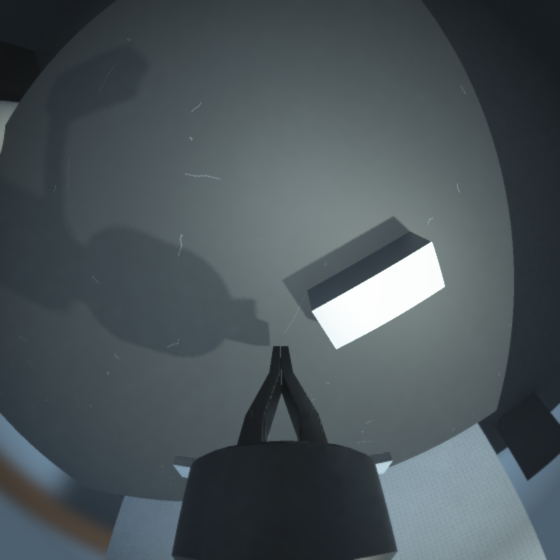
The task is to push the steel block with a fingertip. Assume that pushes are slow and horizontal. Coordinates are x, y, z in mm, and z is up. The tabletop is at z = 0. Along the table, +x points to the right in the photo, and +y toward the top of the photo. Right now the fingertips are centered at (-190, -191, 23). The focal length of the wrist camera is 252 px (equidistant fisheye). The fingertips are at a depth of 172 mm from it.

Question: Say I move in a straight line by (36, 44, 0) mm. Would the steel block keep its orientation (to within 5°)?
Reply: No.

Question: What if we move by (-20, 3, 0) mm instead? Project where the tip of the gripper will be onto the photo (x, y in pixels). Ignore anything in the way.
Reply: (252, 354)

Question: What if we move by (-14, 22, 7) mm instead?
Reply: (258, 338)
